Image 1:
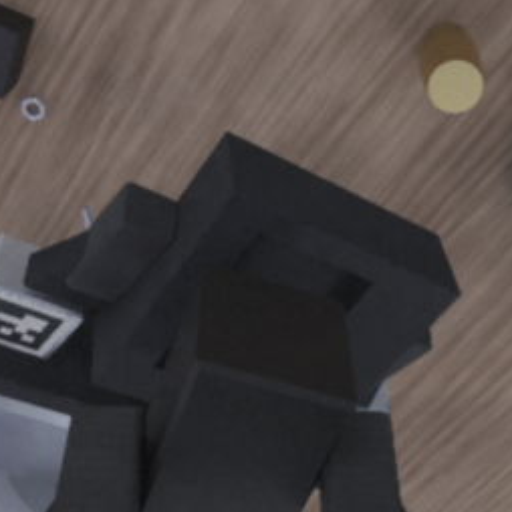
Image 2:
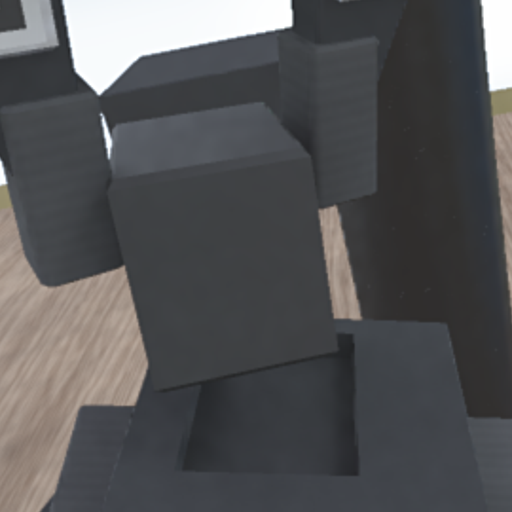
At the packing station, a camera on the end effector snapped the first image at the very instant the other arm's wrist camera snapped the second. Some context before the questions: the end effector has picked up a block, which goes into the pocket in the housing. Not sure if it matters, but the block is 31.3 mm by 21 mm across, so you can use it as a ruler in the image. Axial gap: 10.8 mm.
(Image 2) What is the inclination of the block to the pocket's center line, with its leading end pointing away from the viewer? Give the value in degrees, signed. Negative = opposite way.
-7
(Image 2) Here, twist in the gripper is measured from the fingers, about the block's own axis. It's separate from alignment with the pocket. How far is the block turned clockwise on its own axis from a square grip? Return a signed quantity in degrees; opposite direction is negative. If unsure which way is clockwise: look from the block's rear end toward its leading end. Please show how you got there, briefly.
Across its leading end, its midline runs from x=159, y=338 to x=306, y=308
Square in the fingers, that would run from x=164, y=347 to x=299, y=300
So it's rolled about 17° clockwise
Final answer: 17
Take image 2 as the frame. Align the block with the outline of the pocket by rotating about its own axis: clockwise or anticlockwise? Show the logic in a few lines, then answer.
Across its leading end, its midline runs from x=159, y=338 to x=306, y=308
Matched to the pocket, that would run from x=161, y=331 to x=307, y=314
So it's rolled about 13° anticlockwise
Final answer: clockwise
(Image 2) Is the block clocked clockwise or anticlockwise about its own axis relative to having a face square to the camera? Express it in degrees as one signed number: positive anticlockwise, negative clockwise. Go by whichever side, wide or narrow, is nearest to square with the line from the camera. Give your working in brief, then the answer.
Across its leading end, its midline runs from x=159, y=338 to x=306, y=308
Square to the camera, that would run from x=159, y=337 to x=307, y=309
So it's rolled about 2° anticlockwise
Final answer: 2
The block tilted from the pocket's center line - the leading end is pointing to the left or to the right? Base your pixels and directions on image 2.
right
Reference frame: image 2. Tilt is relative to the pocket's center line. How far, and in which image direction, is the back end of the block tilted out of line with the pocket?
10° to the left
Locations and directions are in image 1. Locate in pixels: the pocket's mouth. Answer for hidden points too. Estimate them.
x=262, y=325
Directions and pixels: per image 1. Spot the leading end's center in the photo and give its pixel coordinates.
x=239, y=362
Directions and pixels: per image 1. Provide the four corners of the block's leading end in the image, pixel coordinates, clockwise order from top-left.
x=209, y=264, x=334, y=302, x=266, y=449, x=150, y=419
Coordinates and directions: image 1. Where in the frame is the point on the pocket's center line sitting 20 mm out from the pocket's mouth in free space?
x=276, y=421
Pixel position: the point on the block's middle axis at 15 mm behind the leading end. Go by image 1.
x=237, y=428
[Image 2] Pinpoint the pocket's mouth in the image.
x=275, y=393
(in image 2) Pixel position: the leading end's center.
x=234, y=323
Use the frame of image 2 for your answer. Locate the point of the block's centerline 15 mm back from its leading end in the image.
x=213, y=213
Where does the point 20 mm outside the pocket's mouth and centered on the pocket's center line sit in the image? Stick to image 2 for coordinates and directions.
x=278, y=262
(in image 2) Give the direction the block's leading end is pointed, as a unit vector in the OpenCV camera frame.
[0.11, 0.91, 0.39]
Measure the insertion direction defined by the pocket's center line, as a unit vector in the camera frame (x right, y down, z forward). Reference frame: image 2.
[-0.08, 0.88, 0.48]
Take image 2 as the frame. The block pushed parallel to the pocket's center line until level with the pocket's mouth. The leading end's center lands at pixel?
x=234, y=391
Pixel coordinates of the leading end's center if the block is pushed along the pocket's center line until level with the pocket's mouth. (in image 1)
x=234, y=313
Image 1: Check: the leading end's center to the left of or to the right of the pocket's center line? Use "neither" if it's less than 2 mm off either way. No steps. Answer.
left
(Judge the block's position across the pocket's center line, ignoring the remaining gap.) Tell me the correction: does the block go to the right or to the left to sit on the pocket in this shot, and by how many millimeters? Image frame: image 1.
To the right, 4.3 millimeters
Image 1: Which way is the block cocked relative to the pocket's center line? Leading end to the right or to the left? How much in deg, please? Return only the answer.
5° right
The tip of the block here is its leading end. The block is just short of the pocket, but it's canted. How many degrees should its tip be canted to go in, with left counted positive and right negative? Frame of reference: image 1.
+5°
